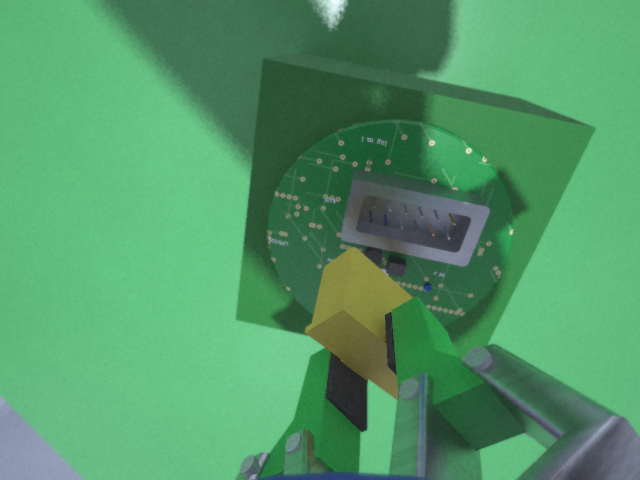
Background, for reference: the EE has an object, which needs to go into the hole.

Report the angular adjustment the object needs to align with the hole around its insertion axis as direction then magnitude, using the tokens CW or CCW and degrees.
CCW 34
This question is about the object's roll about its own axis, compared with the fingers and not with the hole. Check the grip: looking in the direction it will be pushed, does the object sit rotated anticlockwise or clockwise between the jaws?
It sits rotated anticlockwise between the jaws.
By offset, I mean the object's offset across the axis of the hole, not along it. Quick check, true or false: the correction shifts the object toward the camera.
True
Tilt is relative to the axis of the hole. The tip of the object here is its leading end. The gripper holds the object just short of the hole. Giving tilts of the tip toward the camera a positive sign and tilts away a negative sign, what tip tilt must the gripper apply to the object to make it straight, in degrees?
-10°
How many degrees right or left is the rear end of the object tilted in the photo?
4° left.
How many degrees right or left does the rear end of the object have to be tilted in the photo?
4° right.
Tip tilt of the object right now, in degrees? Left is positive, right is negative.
-4°
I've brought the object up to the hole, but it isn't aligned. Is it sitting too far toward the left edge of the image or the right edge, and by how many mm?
The left edge, 14.4 mm
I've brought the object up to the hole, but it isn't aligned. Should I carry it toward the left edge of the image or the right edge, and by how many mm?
The right edge, 14.4 mm
